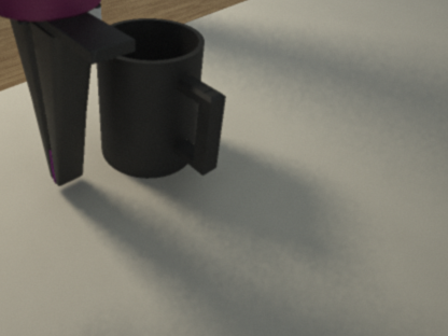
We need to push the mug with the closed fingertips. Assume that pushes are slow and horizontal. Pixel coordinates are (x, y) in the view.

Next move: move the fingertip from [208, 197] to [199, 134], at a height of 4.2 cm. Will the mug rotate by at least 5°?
Yes.
